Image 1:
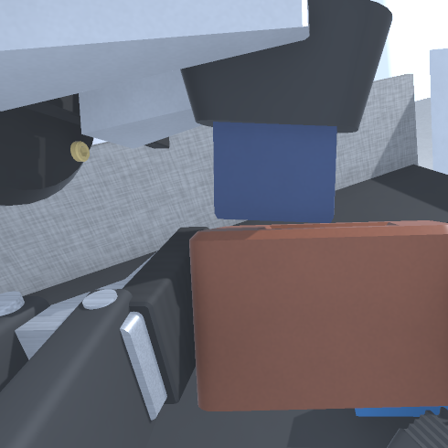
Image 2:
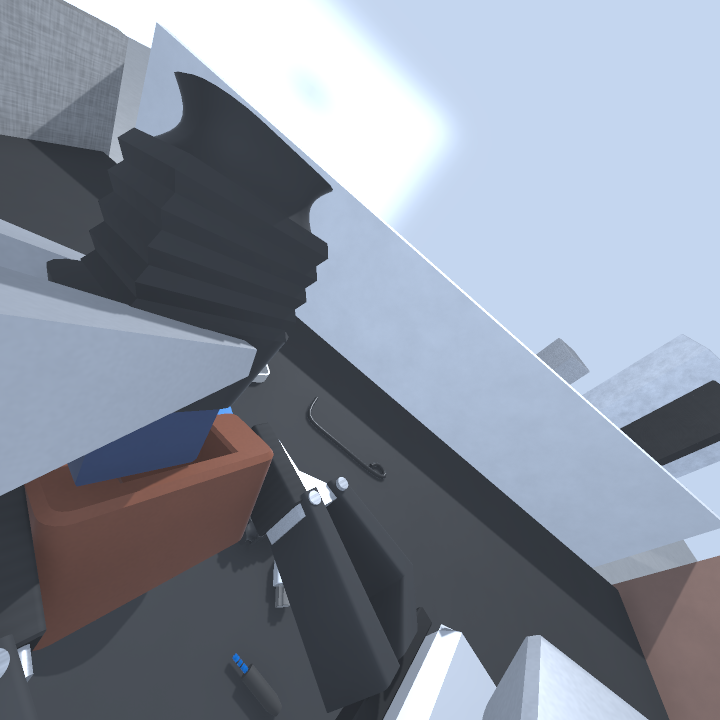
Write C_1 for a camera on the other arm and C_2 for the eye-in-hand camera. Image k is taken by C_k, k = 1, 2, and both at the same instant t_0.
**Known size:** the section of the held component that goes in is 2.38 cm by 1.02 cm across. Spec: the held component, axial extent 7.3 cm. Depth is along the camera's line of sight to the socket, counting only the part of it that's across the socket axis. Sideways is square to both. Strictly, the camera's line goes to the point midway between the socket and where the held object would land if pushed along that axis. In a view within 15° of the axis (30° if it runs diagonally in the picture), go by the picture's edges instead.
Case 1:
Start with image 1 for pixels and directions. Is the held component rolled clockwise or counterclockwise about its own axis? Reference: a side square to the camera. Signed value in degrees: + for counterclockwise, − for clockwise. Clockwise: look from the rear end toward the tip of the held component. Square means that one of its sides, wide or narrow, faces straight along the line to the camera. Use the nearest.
-9
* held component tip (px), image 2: (134, 457)
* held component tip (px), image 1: (278, 218)
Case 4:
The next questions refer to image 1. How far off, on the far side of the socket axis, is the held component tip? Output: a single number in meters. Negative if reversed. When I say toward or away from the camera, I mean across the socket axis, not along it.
-0.002
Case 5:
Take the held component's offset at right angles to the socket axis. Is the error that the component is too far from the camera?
No
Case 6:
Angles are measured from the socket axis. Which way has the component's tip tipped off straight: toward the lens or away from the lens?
Away from the lens, by 6°.
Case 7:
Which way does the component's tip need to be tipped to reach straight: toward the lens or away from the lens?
Toward the lens, by 6°.
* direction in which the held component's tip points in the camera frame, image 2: [-0.48, 0.85, 0.22]
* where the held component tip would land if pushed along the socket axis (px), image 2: (132, 464)
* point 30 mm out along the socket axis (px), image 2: (204, 344)
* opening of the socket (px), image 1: (328, 225)
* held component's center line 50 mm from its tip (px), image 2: (217, 258)
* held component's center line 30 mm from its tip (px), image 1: (279, 69)
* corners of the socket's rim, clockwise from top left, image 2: (103, 443), (210, 425), (233, 450), (124, 479)
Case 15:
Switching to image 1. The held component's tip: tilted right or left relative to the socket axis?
left
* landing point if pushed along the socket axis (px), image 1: (278, 227)
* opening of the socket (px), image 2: (174, 447)
